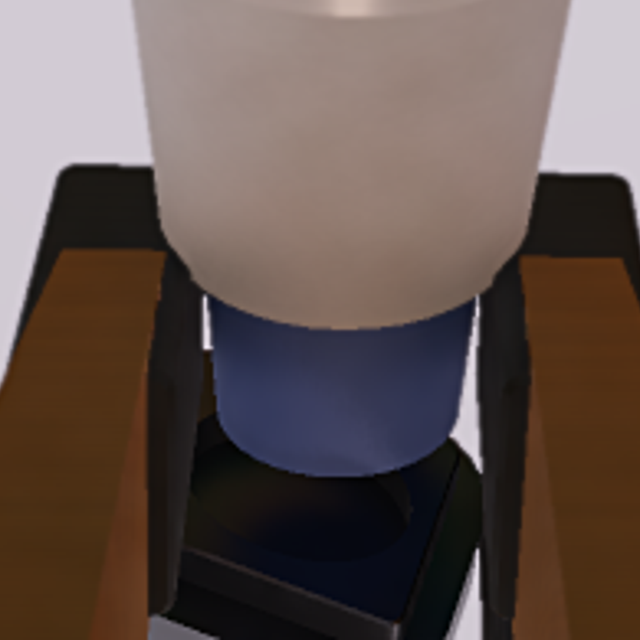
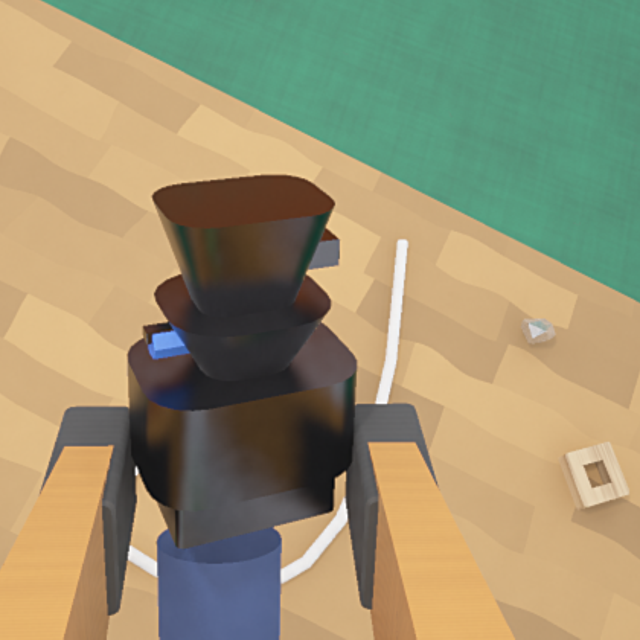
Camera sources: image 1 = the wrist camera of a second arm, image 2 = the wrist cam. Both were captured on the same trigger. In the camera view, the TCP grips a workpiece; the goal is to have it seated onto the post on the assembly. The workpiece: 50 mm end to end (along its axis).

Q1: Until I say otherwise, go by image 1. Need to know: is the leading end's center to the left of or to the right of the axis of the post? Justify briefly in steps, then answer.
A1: Leading end at (295, 481), post at (338, 405)
Gap along the axis ≈ 9.8 mm
Pushed straight on, it lands at (295, 443)
Its miss has a component of 43.5 px to the left
Scale that way ≈ 12.08 px/mm
Offset = 43.5 / 12.08 = 3.6 mm
Answer: left
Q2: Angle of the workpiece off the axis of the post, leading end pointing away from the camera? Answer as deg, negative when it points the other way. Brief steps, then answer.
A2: Leading end at (295, 481)
30 mm back along its center line: (295, 590)
If it were straight, that would be at (297, 579)
The difference has a component of 11.9 px nearer to the camera
At about 10.83 px/mm, that's 11.9 / 10.83 = 1.1 mm
Its tail end leans asin(1.1 / 30) = 2° that way, so its leading end points further from the camera
Answer: 2
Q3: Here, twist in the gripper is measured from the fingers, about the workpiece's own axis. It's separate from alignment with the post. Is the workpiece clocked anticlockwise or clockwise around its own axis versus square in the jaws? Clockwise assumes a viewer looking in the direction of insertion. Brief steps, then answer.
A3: Across its leading end, its midline runs from (160, 431) to (433, 532)
Square in the fingers, that would run from (147, 479) to (442, 483)
So it's rolled about 19° anticlockwise
Answer: anticlockwise
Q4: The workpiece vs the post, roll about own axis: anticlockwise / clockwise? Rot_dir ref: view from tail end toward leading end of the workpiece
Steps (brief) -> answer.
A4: Across its leading end, its midline runs from (160, 431) to (433, 532)
Matched to the post, that would run from (147, 479) to (442, 483)
So it's rolled about 19° anticlockwise
Answer: anticlockwise
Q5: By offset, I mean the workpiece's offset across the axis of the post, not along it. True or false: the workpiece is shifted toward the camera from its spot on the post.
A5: True
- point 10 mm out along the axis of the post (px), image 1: (337, 445)
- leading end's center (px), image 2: (241, 498)
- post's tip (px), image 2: (219, 539)
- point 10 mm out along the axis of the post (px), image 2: (219, 486)
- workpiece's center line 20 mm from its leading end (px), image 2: (241, 386)
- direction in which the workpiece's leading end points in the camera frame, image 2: [-0.03, 0.95, 0.32]
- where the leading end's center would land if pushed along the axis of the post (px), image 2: (240, 552)
